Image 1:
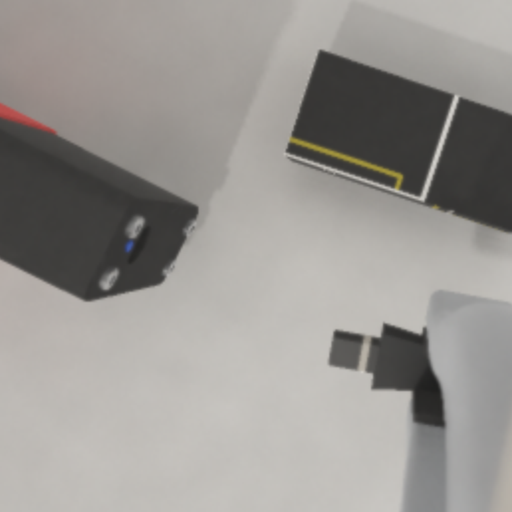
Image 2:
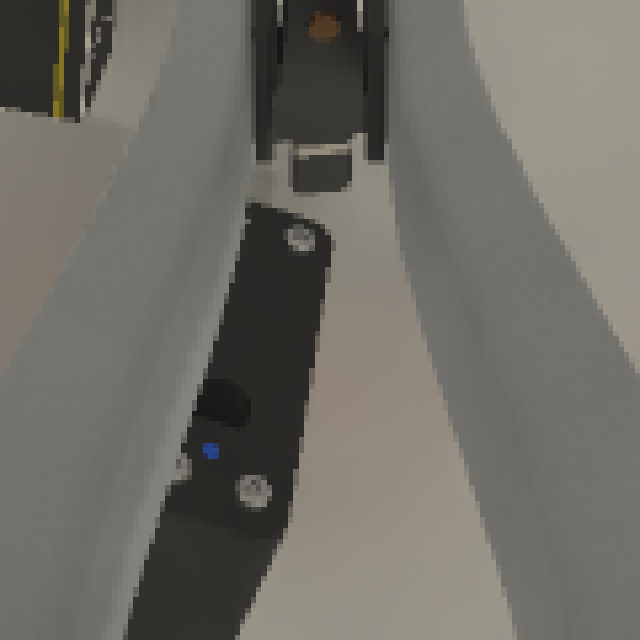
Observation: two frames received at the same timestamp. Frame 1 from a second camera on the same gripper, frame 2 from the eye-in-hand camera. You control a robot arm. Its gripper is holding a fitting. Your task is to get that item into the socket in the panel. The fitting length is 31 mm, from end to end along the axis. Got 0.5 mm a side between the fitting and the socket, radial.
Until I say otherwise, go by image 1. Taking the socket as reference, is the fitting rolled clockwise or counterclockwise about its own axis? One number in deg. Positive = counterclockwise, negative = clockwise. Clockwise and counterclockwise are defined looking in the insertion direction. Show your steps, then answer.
Across its tip, its midline runs from (328, 363) to (334, 330)
Matched to the socket, that would run from (327, 365) to (334, 329)
So it's rolled about 16° counterclockwise
Answer: 16
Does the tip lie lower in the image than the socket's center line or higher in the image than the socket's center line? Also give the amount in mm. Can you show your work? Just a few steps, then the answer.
Tip at (331, 347), socket at (139, 245)
Gap along the axis ≈ 40.7 mm
Pushed straight in, it lands at (137, 250)
Its miss has a component of 5.7 px toward the bottom of the picture
Scale that way ≈ 5.38 px/mm
Offset = 5.7 / 5.38 = 1.1 mm
Answer: lower, 1.1 mm
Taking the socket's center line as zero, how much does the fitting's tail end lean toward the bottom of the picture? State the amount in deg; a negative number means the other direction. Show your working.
Tip at (331, 347)
10 mm back along its center line: (382, 356)
If it were straight, that would be at (378, 370)
The difference has a component of 14.7 px toward the top of the picture
At about 5.29 px/mm, that's 14.7 / 5.29 = 2.8 mm
Its tail end leans asin(2.8 / 10) = 16° that way, so its tip points toward the bottom of the picture
Answer: -16
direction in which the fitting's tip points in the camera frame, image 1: [-0.98, -0.18, -0.03]
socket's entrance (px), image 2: (220, 405)
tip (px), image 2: (320, 180)
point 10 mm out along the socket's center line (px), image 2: (240, 354)
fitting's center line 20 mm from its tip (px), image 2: (320, 41)
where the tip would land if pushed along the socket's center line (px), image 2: (230, 404)
